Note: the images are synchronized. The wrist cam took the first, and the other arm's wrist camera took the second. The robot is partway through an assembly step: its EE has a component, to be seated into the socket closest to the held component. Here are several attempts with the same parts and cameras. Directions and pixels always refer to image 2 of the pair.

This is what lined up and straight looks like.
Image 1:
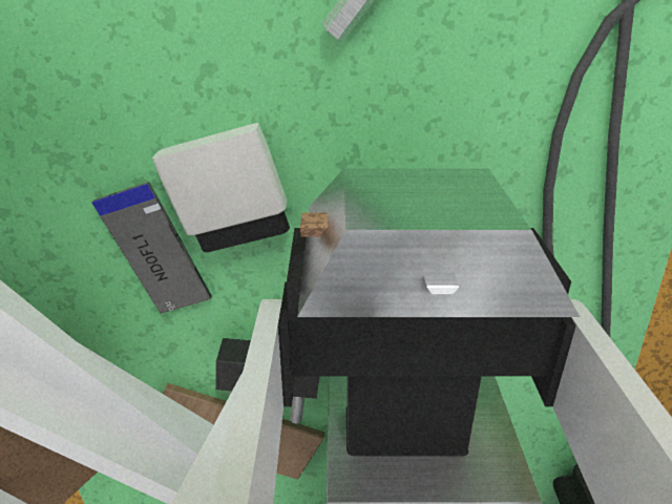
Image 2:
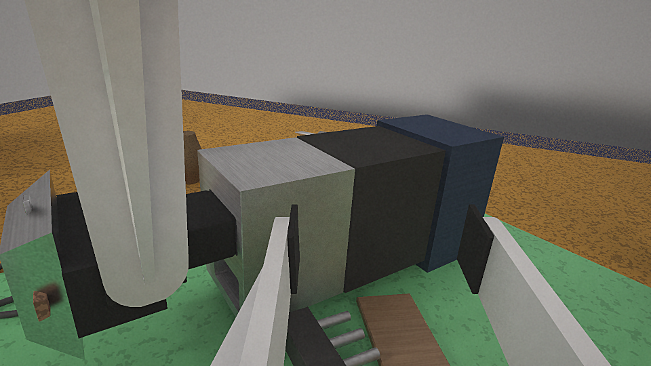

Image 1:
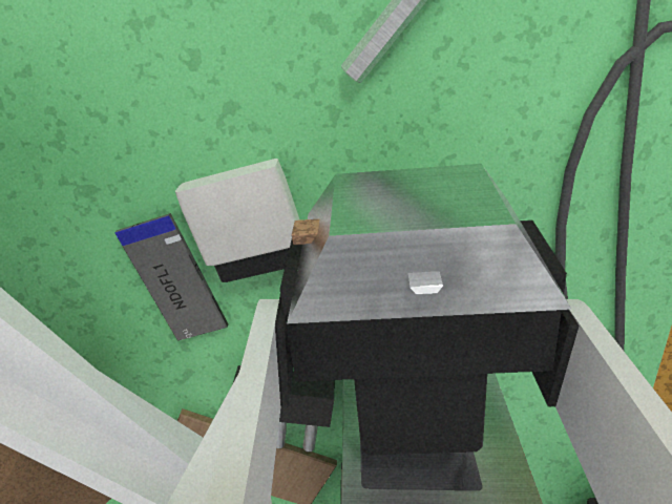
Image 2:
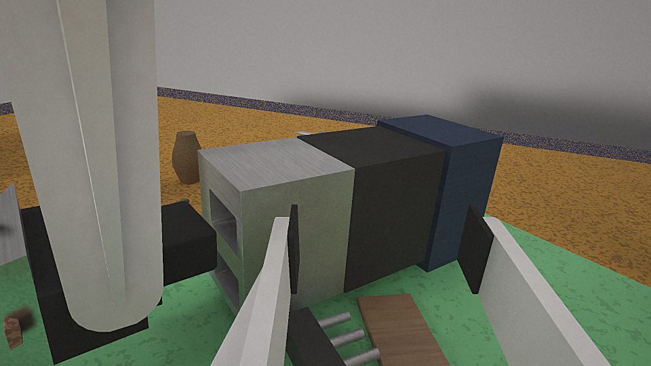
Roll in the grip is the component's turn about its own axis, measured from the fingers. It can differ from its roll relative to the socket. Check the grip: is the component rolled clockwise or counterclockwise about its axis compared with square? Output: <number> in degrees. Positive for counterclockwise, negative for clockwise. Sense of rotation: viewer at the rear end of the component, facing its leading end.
-2
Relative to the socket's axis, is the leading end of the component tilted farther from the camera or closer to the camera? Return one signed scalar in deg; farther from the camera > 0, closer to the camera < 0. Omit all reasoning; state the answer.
5
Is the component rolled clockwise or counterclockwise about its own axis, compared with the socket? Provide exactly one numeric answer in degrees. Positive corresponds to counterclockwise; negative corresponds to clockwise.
-1
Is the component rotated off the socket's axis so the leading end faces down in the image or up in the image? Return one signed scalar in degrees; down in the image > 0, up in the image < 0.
-1
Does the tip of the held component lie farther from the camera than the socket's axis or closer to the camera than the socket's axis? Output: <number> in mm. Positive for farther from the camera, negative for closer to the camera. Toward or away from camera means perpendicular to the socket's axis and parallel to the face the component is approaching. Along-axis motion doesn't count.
1.4
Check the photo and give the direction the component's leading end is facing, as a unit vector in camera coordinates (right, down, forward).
[0.77, -0.18, 0.61]

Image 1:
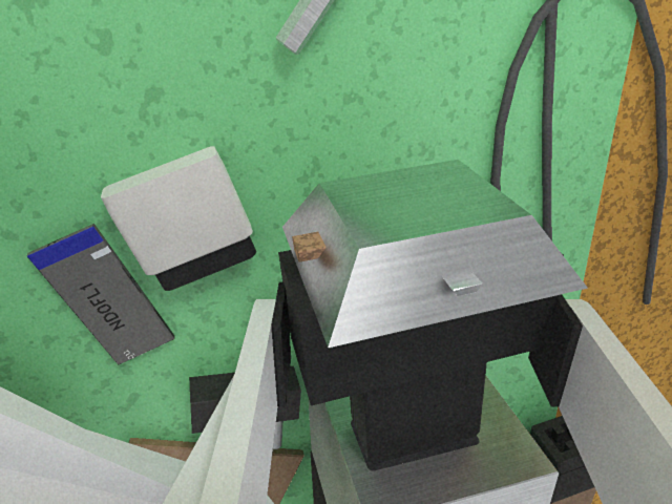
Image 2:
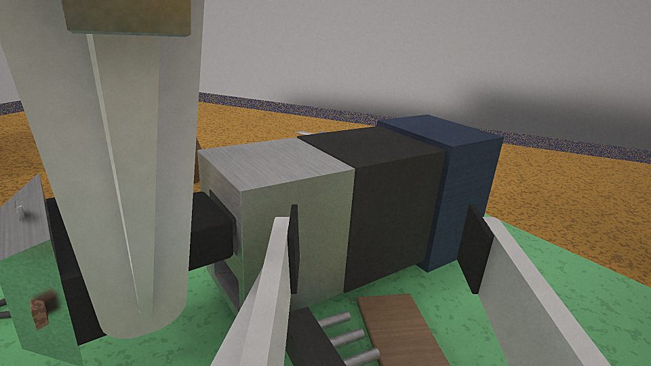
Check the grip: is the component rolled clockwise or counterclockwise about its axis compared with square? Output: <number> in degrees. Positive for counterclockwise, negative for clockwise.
15
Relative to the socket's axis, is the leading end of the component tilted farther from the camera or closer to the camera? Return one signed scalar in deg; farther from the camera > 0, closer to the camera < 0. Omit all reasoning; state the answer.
3
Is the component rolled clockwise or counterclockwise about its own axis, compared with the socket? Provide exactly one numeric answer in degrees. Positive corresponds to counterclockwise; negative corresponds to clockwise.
-1
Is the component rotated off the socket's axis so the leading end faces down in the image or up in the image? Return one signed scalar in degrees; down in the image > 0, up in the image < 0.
-1
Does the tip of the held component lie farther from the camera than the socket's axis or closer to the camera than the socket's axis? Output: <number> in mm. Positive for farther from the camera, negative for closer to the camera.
0.0
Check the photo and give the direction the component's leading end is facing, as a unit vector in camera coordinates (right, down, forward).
[0.80, -0.19, 0.57]
